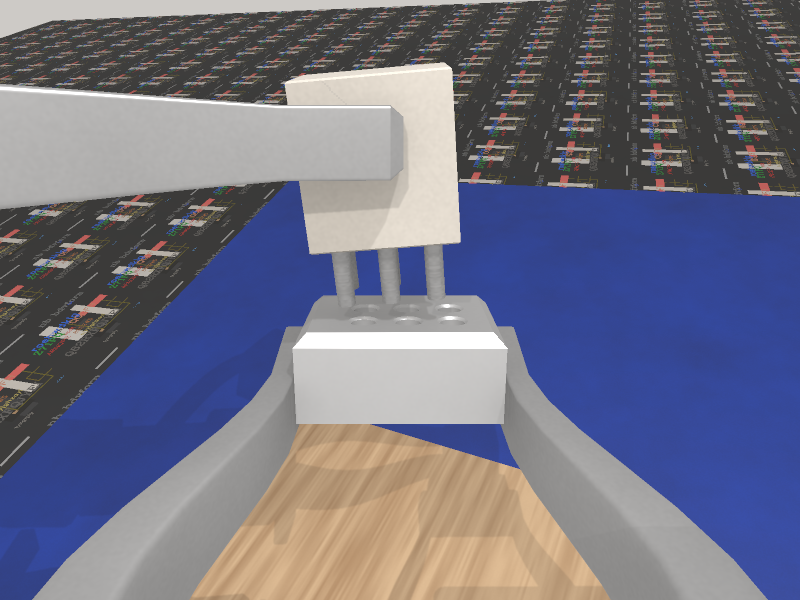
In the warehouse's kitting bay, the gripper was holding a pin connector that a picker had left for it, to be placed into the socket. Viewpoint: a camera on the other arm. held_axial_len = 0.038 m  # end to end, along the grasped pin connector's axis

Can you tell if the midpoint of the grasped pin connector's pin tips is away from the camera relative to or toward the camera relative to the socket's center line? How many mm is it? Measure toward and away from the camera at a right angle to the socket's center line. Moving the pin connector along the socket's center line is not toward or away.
Away, 0.1 mm
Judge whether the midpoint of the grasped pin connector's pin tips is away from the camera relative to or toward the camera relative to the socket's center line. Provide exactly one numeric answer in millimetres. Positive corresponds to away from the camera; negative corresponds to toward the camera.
+0.1
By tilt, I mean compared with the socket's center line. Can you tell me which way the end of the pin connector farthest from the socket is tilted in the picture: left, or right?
Left
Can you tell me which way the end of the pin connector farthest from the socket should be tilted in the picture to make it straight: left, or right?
Right
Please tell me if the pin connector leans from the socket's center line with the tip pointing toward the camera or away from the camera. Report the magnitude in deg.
Away, 7°
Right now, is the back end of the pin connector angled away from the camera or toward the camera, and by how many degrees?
Toward the camera, 7 degrees
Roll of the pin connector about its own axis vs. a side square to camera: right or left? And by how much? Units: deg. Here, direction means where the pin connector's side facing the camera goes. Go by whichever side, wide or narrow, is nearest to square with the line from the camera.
Left, 3°
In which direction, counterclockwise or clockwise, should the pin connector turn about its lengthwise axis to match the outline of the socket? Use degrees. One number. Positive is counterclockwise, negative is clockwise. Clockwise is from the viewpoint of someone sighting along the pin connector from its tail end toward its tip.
+1
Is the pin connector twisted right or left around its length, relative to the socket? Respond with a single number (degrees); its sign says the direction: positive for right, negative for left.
-1
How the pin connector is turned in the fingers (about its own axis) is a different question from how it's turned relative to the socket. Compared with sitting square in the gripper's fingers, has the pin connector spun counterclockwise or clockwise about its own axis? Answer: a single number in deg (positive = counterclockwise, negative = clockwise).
-5
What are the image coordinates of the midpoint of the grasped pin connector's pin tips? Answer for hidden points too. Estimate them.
(392, 292)
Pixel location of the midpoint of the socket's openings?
(407, 314)
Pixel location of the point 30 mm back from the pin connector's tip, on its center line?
(376, 125)
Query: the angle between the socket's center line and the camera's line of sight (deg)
73°
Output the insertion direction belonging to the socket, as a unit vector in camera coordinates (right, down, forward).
[0.00, 0.96, 0.27]
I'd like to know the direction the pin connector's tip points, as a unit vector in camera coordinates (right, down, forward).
[0.08, 0.92, 0.39]
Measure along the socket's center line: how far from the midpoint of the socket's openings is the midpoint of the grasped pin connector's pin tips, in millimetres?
4.3 mm
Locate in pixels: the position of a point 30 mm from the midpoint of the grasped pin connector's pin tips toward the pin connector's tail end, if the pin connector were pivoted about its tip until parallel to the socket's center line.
(391, 123)
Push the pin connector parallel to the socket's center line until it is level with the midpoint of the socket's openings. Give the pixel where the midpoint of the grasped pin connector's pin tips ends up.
(392, 314)
